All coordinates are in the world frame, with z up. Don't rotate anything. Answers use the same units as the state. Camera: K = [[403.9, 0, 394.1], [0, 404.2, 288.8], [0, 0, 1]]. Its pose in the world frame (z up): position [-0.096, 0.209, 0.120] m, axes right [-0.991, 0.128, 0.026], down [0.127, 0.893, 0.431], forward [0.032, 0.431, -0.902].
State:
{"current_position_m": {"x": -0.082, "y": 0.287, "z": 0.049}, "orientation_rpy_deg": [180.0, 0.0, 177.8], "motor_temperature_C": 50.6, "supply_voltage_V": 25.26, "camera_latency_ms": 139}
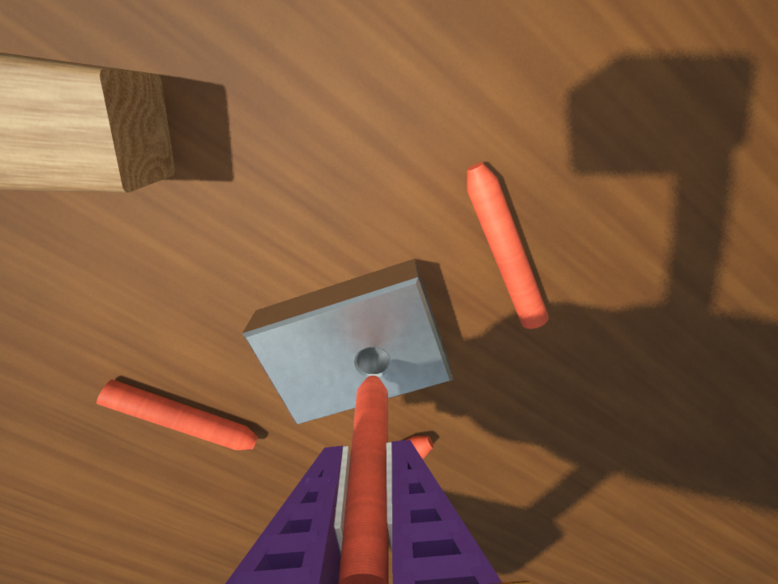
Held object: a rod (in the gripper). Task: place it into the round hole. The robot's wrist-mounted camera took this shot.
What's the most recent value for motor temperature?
50.6 C
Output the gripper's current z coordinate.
0.049 m
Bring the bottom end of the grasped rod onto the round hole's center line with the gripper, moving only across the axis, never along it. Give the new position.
{"x": -0.082, "y": 0.285, "z": 0.049}
